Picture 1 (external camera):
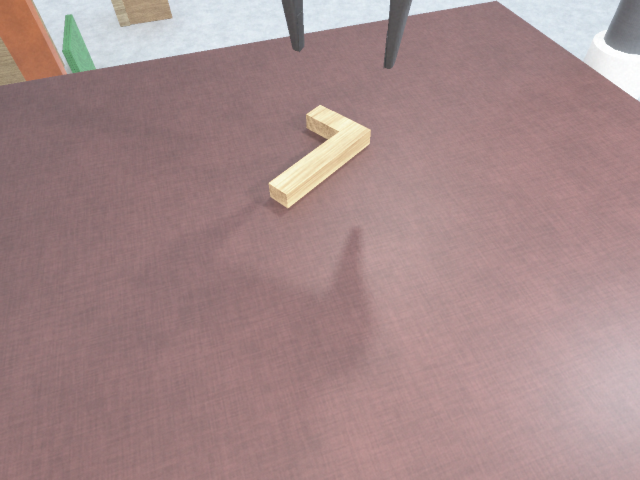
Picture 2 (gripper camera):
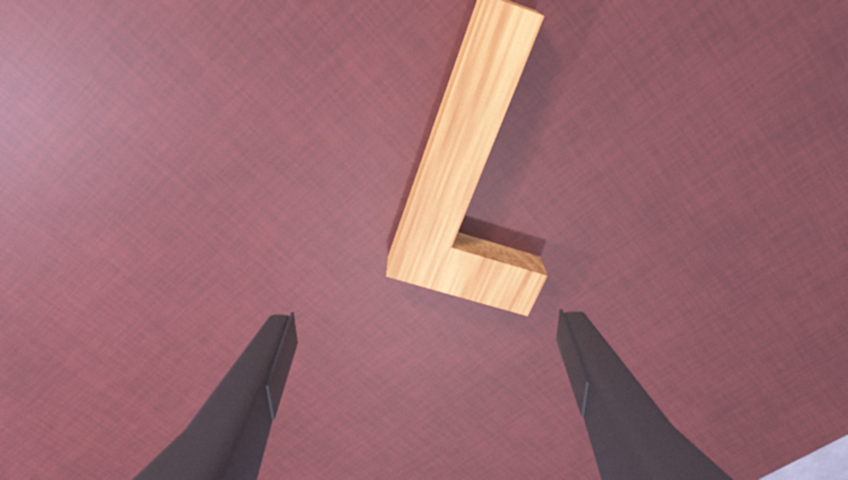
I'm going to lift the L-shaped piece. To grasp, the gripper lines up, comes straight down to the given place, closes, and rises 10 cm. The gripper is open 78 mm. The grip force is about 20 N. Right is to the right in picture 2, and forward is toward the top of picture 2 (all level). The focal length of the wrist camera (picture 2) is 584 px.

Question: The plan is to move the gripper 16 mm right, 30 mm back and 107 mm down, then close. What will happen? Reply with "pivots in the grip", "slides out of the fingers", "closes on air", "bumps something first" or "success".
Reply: success
